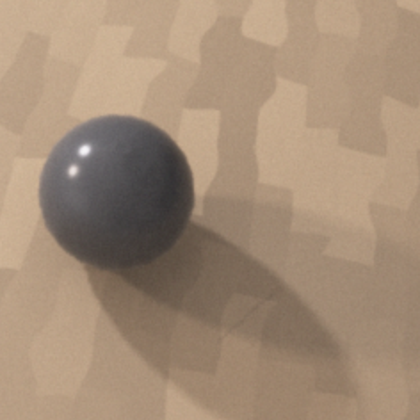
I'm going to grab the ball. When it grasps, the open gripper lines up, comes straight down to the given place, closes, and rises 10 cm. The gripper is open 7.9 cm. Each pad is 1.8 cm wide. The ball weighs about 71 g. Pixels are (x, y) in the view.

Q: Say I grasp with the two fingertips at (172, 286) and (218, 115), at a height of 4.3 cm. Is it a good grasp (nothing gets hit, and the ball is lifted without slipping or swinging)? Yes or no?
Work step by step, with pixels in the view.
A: Way in: clear.
The fingers overlap it by 0.8 cm from their tips.
They meet a corner or a slope.
That's too steep for friction to hold.
Answer: No
